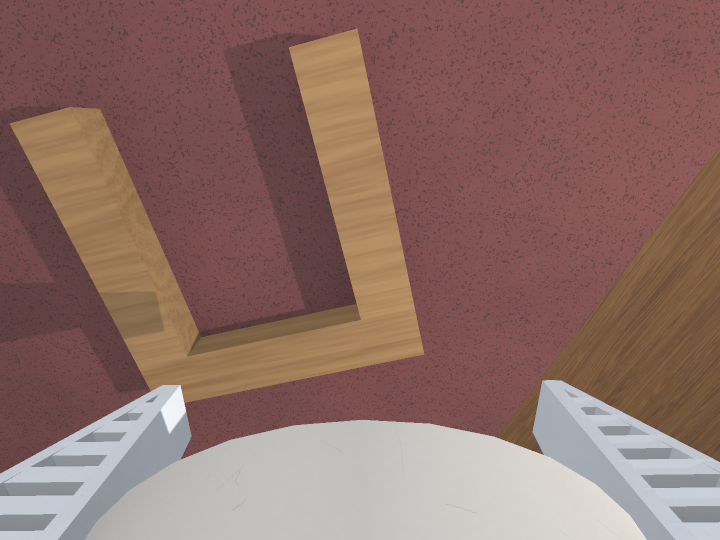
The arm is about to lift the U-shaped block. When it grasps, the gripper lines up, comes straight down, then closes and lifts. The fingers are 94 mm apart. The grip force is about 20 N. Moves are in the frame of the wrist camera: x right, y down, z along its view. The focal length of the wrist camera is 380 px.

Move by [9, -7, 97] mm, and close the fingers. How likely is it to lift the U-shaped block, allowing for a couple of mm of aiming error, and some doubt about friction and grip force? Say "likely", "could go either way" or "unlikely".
unlikely

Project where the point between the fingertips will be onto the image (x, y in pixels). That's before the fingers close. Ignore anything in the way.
[377, 327]

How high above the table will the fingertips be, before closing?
6 mm

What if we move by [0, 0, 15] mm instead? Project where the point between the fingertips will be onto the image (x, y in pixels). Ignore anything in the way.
[361, 391]

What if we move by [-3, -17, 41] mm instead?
[352, 322]

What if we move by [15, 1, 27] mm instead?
[405, 384]

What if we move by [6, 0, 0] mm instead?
[383, 409]
